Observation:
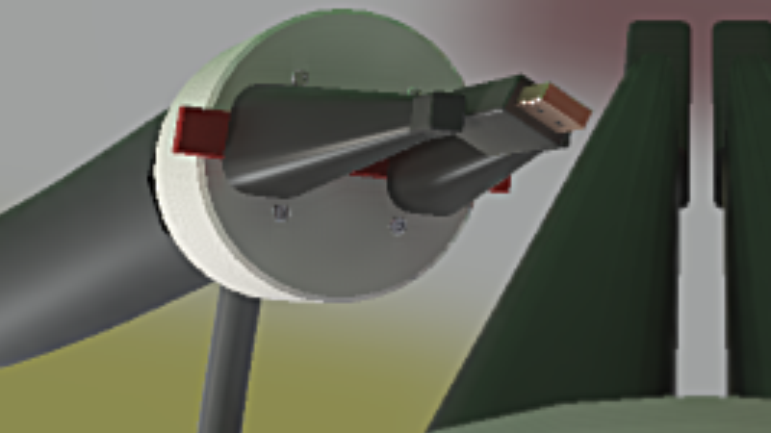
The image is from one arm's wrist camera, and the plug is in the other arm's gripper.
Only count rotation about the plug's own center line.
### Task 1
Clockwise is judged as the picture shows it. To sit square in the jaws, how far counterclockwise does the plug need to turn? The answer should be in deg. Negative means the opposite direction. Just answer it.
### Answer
+23

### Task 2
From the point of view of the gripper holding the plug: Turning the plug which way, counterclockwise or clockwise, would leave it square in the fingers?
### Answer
clockwise

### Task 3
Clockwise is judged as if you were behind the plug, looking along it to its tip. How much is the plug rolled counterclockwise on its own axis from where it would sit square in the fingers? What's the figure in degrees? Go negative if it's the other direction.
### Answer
+23

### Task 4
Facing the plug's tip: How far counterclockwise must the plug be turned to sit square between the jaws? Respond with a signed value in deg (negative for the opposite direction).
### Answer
+23
